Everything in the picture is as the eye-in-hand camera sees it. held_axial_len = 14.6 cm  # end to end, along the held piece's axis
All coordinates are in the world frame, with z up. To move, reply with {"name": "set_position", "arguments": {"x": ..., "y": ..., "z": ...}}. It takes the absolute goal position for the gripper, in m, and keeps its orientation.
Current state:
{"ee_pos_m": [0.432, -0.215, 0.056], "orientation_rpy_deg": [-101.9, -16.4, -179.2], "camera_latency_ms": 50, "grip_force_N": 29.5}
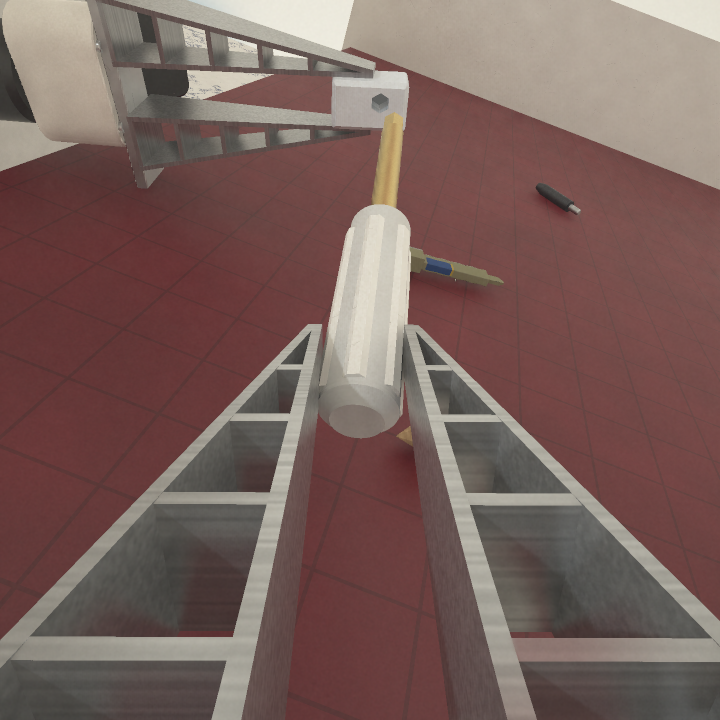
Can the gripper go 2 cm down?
{"name": "set_position", "arguments": {"x": 0.432, "y": -0.215, "z": 0.036}}

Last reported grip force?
29.5 N
